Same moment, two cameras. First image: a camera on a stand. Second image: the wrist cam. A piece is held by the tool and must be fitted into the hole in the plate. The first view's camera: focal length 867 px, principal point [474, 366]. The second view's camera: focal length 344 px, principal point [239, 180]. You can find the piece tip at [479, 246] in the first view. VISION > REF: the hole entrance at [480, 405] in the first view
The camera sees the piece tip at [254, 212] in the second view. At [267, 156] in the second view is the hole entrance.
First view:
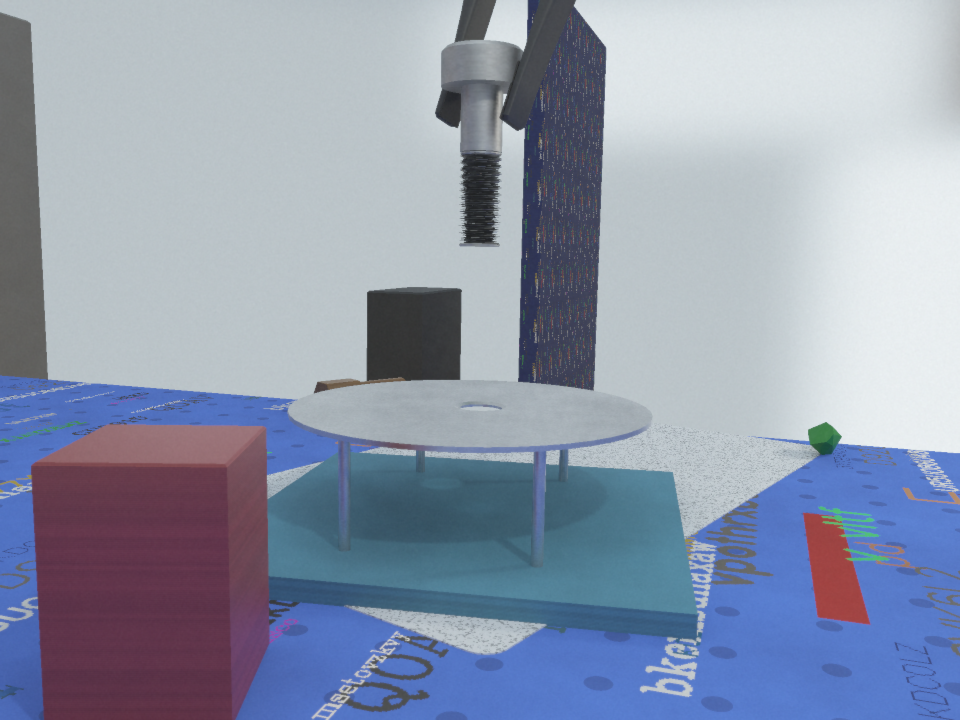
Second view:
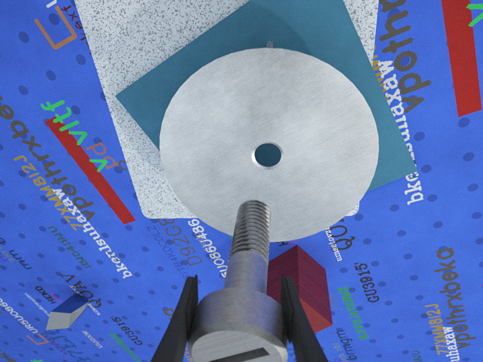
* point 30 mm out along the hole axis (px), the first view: [481, 343]
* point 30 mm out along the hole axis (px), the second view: [265, 176]
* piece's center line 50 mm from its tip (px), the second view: [246, 277]
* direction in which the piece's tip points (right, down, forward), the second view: [0.11, -0.54, 0.84]
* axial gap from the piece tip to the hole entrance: 75 mm
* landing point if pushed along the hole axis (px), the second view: [261, 152]
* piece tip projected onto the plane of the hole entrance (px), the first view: [476, 404]
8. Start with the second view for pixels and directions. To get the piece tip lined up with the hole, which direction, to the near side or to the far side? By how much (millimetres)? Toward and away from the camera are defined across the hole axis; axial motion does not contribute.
far side, 2 mm
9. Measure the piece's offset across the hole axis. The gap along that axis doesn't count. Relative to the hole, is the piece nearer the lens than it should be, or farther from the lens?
Nearer
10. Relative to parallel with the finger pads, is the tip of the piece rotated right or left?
right
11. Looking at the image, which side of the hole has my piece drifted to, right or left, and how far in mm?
Left, 5 mm
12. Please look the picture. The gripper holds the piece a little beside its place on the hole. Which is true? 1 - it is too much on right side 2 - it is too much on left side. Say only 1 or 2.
2
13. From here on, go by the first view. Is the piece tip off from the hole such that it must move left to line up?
no
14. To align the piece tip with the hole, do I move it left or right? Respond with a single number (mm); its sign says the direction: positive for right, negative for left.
2
